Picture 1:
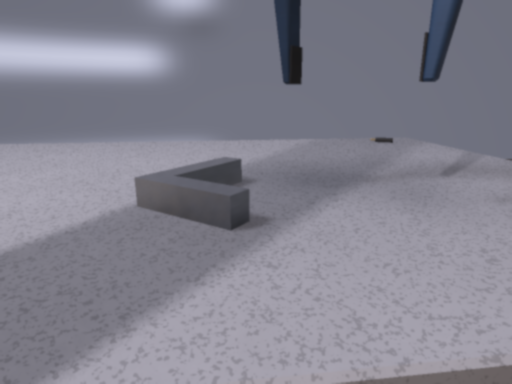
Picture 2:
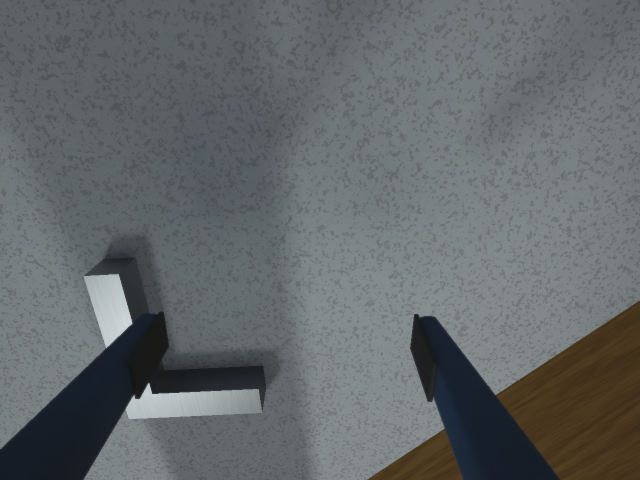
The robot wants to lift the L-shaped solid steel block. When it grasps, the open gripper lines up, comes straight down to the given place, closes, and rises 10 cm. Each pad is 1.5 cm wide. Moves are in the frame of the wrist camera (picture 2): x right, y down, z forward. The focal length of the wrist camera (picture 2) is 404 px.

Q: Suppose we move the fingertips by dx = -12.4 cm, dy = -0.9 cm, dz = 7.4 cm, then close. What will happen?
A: It swings in the fingers, since they grip too far from its center of mass.

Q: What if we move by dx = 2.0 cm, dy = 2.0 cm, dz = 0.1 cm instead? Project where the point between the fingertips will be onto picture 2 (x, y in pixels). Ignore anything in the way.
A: [345, 384]

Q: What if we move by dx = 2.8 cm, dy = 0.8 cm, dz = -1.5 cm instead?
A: [373, 364]

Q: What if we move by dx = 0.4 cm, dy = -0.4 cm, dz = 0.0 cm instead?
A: [299, 319]

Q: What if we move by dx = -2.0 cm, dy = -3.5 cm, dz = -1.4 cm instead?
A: [225, 232]

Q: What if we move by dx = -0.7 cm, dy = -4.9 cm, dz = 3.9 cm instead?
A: [280, 202]

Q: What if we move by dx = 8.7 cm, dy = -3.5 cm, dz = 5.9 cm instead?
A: [470, 234]

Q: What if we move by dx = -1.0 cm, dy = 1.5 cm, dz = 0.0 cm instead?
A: [261, 371]

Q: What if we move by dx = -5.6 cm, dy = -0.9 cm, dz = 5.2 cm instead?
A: [182, 286]
